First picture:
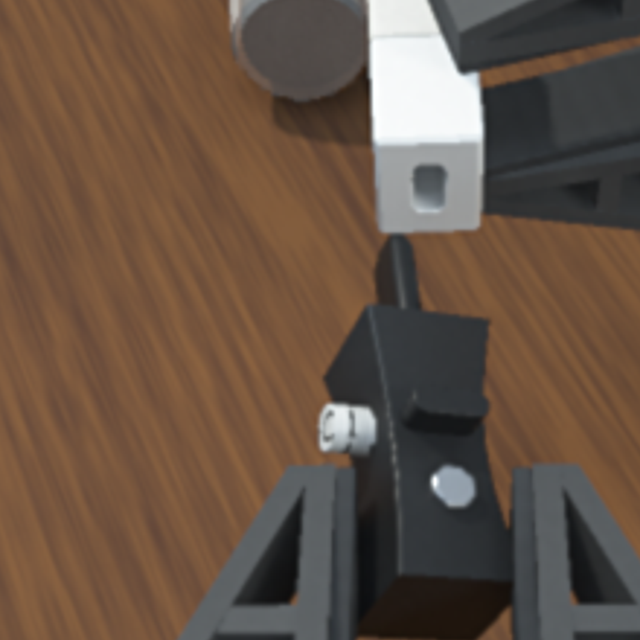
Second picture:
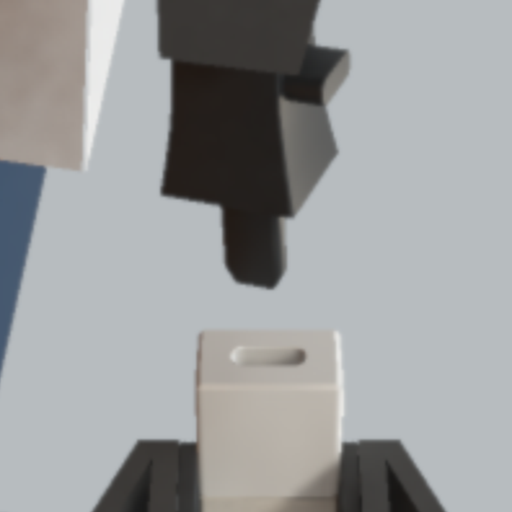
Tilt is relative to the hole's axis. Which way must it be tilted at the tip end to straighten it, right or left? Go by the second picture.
left

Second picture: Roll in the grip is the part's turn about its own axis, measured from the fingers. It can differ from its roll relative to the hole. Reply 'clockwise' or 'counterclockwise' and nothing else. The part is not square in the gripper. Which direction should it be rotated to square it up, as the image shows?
counterclockwise

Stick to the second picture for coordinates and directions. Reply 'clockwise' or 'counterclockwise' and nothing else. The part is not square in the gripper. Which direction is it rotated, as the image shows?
clockwise

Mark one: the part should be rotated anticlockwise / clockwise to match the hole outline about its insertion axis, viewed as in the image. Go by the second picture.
anticlockwise

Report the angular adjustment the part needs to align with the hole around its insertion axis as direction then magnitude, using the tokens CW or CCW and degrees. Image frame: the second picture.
CCW 21

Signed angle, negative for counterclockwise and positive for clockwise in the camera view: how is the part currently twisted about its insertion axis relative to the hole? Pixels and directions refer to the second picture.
21°

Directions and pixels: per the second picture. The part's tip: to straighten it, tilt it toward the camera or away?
Toward, by 4°.

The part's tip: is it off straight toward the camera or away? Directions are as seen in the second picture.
Away, by 4°.

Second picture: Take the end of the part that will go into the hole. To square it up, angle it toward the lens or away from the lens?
Toward the lens

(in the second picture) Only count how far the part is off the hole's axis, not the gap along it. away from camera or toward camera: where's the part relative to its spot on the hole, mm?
away from camera, 3 mm

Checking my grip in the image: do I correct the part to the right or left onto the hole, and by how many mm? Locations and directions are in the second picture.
Right, 1 mm

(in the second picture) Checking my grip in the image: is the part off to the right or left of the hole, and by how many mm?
Left, 1 mm
